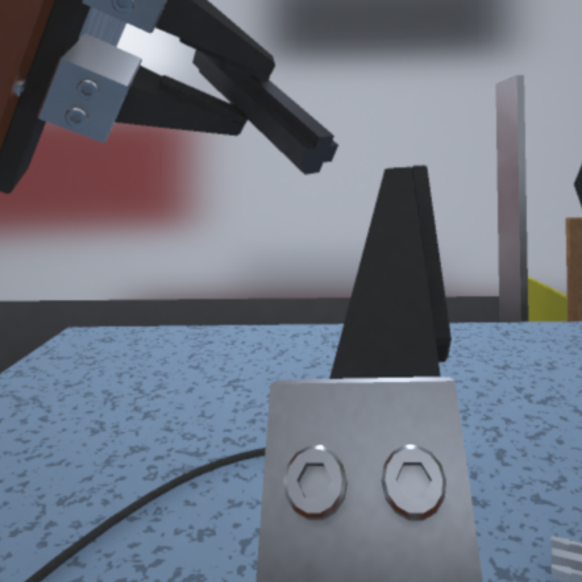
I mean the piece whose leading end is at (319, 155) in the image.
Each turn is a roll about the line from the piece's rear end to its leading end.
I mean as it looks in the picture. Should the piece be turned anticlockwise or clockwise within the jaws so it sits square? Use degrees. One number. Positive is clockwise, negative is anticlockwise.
11
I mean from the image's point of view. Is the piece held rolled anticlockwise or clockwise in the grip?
Anticlockwise
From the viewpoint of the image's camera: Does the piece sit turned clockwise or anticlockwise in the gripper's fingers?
Anticlockwise
